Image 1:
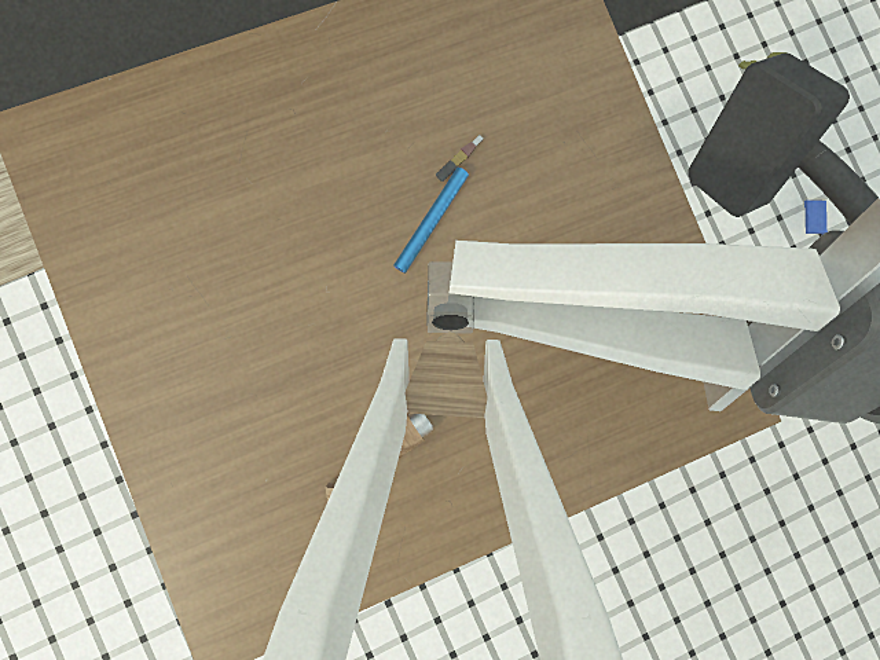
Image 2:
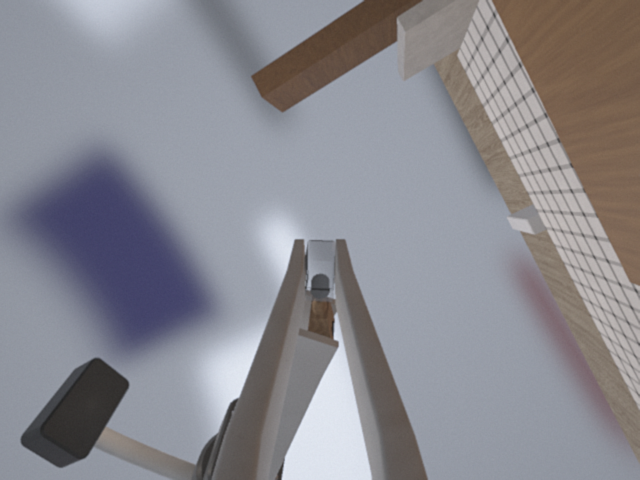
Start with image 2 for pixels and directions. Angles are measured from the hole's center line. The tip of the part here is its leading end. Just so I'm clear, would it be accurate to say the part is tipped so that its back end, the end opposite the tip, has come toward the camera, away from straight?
No

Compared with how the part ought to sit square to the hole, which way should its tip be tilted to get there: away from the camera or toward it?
Away from the camera

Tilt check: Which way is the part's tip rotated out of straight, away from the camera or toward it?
The tip is rotated 3° toward the camera.
